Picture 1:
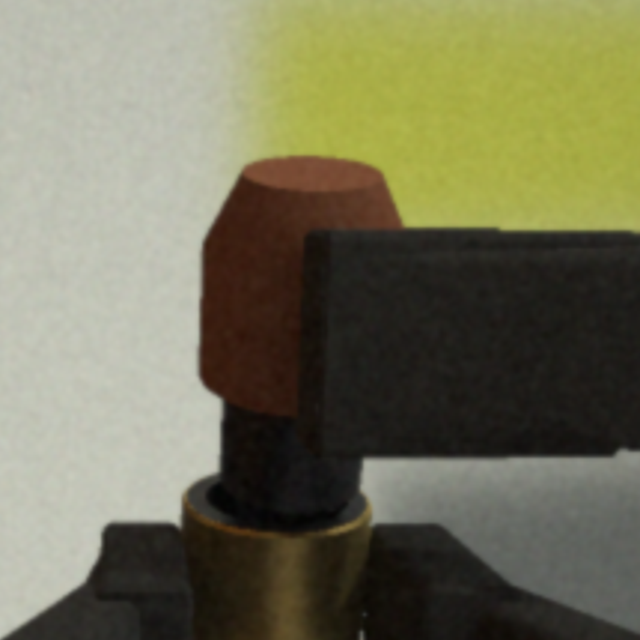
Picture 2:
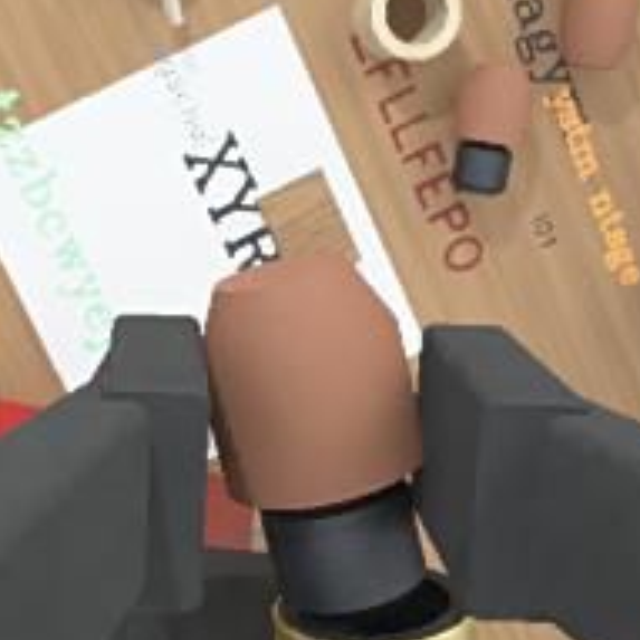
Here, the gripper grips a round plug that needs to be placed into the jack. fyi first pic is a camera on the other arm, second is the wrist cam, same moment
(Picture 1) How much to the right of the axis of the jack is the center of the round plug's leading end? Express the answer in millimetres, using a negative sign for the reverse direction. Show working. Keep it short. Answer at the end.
Leading end at (288, 496), jack at (276, 498)
Gap along the axis ≈ 0.9 mm
Pushed straight in, it lands at (287, 503)
Its miss has a component of 11.9 px to the right
Scale that way ≈ 9.39 px/mm
Offset = 11.9 / 9.39 = 1.3 mm
Final answer: +1.3
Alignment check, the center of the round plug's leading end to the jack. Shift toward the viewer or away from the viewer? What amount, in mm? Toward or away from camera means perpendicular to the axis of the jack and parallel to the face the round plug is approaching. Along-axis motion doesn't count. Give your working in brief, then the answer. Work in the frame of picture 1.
Picture 1: leading end at (288, 496), jack at (276, 498)
Picture 2: leading end at (357, 599), jack at (374, 601)
Let g be the gap along the axis, d the offset away from picture 1's camera, and s the offset to the right in picture 1
s ≈ 1.3 mm
In picture 1 it looks 0.3 mm out along the axis: 0.93 g + 0.36 d = 0.3
In picture 2 it looks -1.7 mm across the axis (right is positive): 1.0 d - 0.08 s = -1.7
Solving: g = 0.9 mm, d = -1.6 mm
Final answer: Away, 1.6 mm
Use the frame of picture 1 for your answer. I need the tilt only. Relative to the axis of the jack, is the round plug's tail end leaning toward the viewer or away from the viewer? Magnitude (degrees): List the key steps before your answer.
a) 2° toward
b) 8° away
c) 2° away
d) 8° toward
If it were straight, the round plug would be seen about 69° from end-on
It's seen about 61° from end-on
Its tail end leans 69 - 61 = 8° toward the viewer, so its leading end points away from the viewer
Final answer: d
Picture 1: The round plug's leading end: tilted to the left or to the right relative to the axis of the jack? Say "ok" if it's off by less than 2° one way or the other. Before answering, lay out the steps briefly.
Leading end at (288, 496)
30 mm back along its center line: (308, 217)
If it were straight, that would be at (303, 207)
The difference has a component of 5.5 px to the right
At about 10.53 px/mm, that's 5.5 / 10.53 = 0.5 mm
Its tail end leans asin(0.5 / 30) = 1° that way, so its leading end points to the left
Final answer: ok
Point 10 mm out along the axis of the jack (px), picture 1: (280, 408)
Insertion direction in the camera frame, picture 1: [0.00, 0.94, 0.35]
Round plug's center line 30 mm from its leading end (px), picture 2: (289, 312)
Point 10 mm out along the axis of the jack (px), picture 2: (366, 507)
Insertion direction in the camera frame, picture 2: [0.10, 0.98, 0.18]
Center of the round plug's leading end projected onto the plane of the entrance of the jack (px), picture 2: (357, 607)
